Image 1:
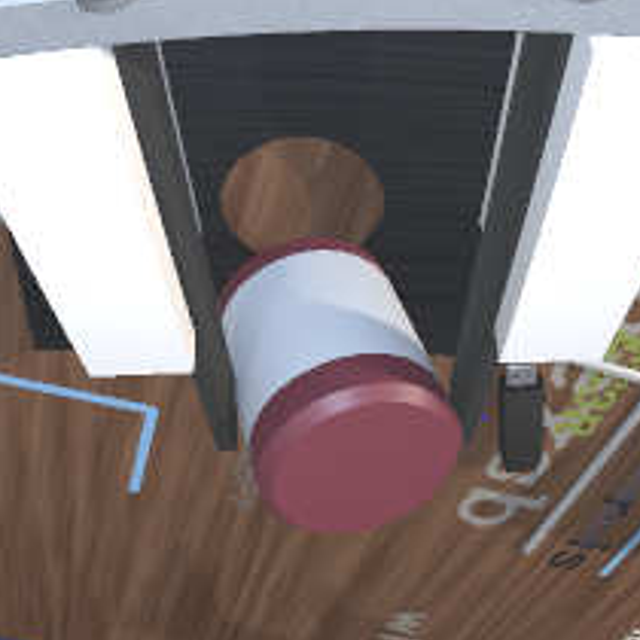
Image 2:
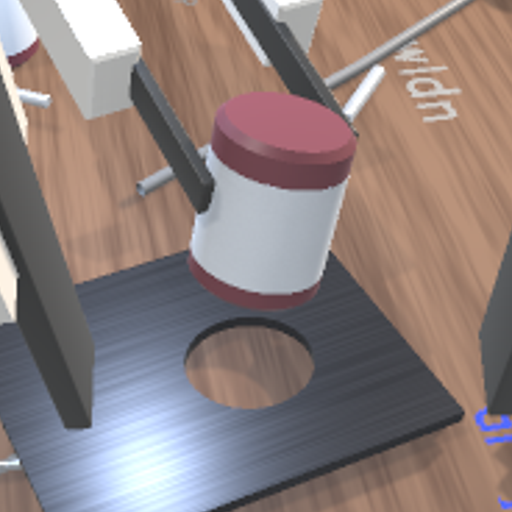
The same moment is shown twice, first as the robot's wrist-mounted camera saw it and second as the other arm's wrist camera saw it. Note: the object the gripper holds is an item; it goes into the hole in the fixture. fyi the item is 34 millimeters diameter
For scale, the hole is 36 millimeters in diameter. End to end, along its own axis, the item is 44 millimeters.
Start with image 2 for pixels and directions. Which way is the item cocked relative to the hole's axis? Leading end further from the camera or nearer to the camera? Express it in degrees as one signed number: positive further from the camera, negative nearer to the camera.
-8
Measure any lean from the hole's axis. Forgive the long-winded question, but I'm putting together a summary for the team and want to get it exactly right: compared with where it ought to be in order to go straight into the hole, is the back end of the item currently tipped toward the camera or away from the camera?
Away
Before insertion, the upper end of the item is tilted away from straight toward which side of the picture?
Right
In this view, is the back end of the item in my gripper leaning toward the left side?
No
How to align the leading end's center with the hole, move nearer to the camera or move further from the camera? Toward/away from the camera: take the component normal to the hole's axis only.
further
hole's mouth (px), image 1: (302, 208)
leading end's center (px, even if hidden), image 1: (301, 306)
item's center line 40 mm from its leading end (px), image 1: (358, 454)
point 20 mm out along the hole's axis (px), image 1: (300, 263)
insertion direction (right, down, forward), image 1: [-0.01, -0.73, 0.68]
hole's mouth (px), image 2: (249, 360)
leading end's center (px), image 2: (252, 277)
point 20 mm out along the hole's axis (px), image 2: (248, 306)
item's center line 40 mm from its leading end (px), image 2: (285, 136)
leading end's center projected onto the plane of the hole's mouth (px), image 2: (253, 364)
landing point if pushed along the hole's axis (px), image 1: (304, 215)
